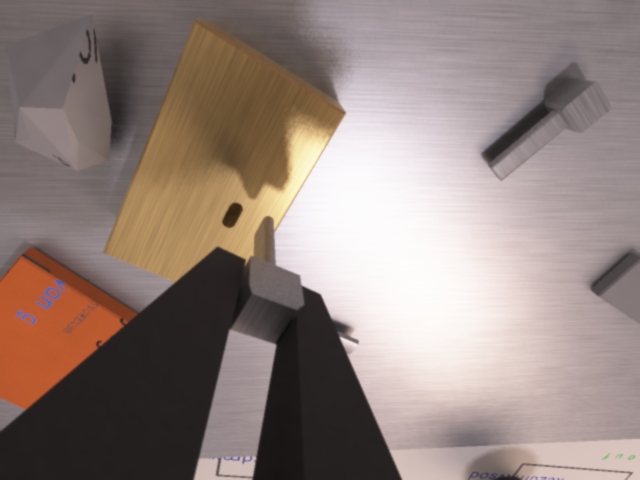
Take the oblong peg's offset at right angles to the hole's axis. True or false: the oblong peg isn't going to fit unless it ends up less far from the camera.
False

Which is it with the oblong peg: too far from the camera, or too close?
Too close to the camera, 5 mm.

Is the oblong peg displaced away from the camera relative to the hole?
No

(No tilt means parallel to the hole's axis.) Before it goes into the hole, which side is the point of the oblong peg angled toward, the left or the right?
It's angled toward the left.

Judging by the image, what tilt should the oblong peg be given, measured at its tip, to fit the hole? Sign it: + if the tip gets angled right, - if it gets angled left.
3.5°

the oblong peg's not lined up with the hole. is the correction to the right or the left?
to the left

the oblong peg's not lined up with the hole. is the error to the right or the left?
to the right

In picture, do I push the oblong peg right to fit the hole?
No
